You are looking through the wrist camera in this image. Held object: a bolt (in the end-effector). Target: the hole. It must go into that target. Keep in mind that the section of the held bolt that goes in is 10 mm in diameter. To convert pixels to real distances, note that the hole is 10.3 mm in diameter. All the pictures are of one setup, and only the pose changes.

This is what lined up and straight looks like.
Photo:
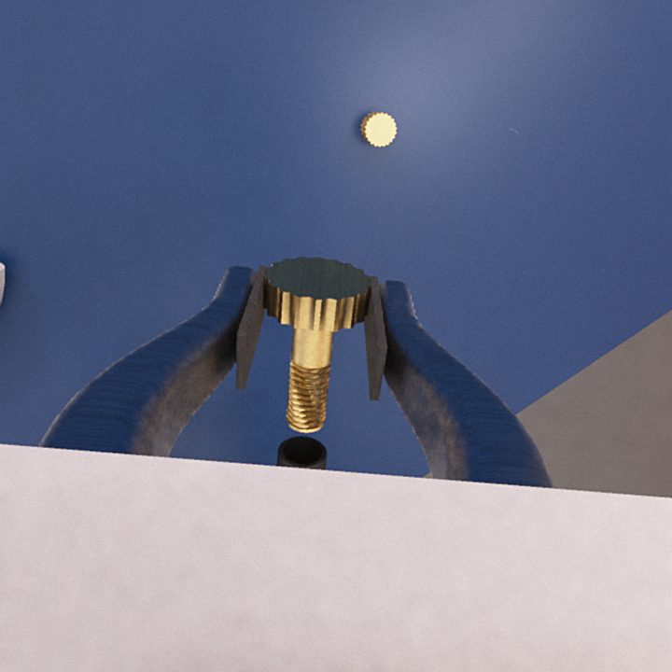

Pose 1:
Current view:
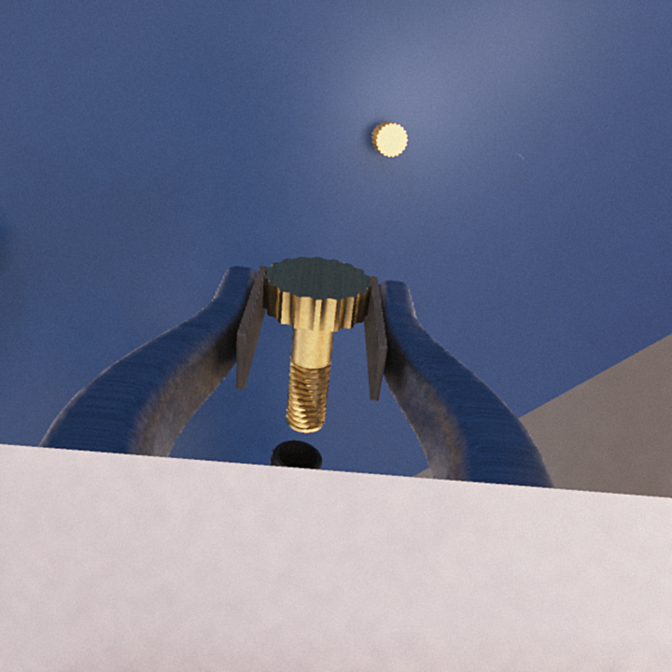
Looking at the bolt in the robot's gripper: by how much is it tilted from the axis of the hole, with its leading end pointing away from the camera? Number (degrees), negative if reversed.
0.7
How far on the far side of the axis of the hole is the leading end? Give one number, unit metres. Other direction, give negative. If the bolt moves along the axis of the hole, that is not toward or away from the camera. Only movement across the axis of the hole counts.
0.0016
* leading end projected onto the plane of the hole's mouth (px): [298, 451]

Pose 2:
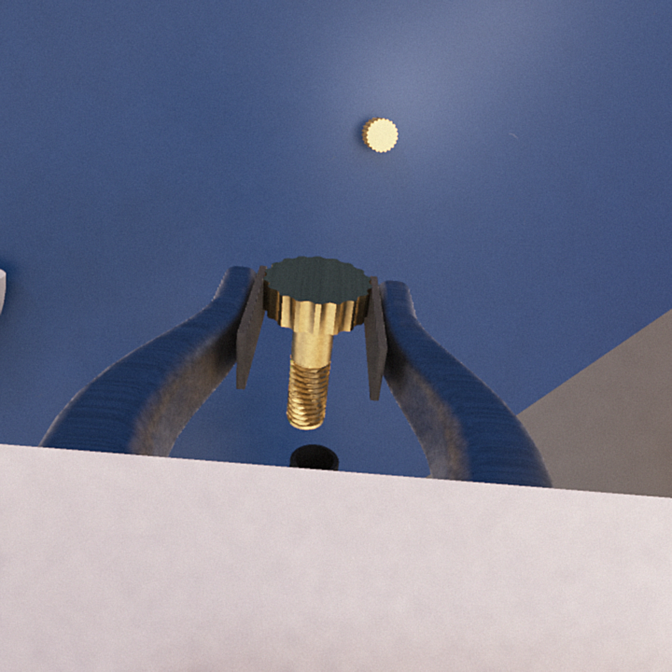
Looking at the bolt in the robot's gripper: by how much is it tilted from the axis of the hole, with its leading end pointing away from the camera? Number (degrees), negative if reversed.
2.9
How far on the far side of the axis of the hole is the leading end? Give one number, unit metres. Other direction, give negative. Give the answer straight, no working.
0.0019
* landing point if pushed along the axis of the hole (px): [302, 453]

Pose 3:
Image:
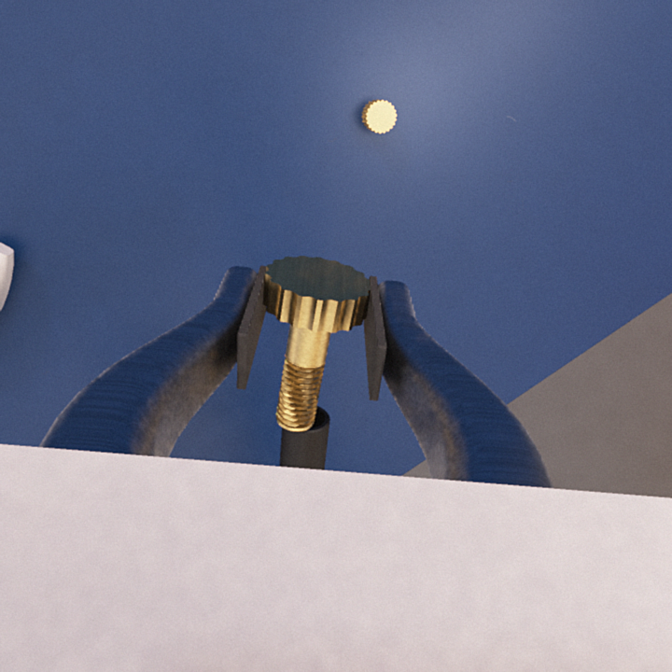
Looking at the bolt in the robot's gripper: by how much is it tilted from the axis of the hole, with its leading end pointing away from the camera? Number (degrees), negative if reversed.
0.1
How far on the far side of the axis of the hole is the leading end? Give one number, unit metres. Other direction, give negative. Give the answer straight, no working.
-0.0091
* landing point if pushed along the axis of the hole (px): [293, 437]
